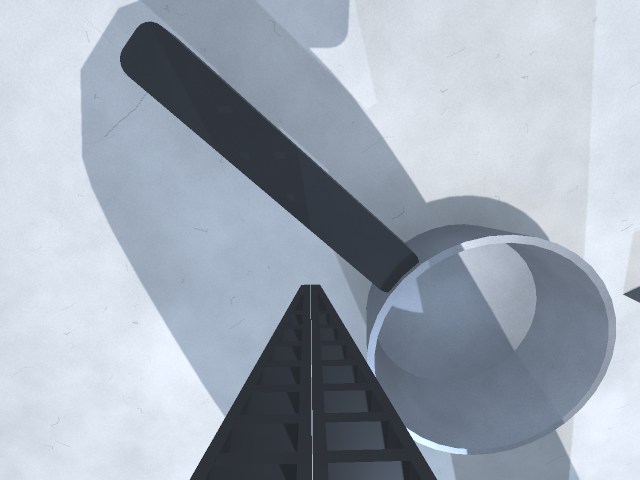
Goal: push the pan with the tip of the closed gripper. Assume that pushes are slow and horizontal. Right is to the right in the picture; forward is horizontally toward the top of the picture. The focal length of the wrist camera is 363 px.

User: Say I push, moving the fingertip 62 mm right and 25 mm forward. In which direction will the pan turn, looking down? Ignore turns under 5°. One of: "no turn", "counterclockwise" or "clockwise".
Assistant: clockwise

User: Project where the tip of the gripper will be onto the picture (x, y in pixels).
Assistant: (453, 238)

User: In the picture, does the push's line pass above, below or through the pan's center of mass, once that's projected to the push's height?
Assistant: Above it
